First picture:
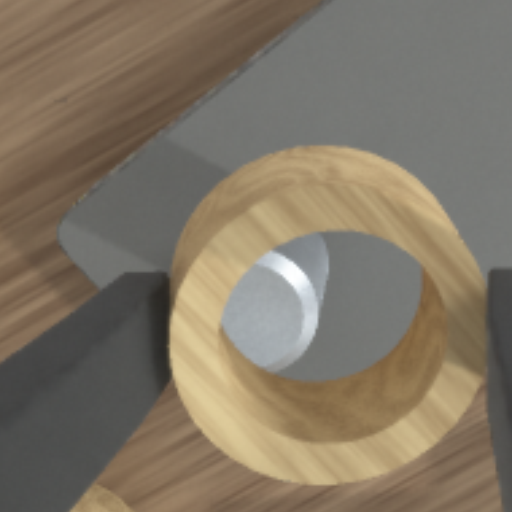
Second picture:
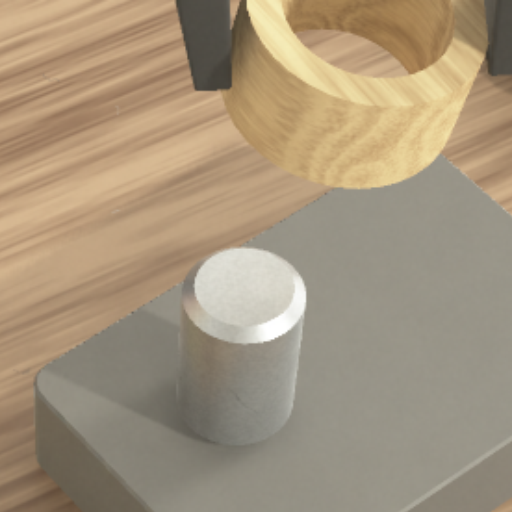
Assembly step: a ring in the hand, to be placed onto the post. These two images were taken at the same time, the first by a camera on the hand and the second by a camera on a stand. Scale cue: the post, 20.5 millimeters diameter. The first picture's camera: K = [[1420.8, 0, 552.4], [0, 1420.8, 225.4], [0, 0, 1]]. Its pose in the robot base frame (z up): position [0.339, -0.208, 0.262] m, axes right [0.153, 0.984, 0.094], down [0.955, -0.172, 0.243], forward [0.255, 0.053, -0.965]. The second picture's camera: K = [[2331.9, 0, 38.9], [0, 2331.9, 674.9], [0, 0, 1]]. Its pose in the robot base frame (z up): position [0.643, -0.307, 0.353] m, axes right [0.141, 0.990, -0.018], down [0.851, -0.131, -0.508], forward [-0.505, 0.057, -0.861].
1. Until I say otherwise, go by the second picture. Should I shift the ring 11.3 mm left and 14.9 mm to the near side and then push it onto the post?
Not yet. Tilt the ring's tail end 9 degrees left and 2 degrees to the far side, pivoting on its leading end. Then make that move, and guide it straight on.
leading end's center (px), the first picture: (319, 285)
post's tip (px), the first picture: (248, 316)
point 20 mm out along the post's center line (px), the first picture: (232, 360)
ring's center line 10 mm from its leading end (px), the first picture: (327, 312)
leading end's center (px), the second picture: (336, 94)
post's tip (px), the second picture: (244, 286)
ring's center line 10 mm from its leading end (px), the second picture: (353, 50)
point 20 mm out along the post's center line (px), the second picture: (251, 203)
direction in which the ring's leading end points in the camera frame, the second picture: [-0.14, 0.45, 0.88]
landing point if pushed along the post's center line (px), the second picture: (320, 224)
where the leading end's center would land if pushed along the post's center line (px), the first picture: (332, 228)
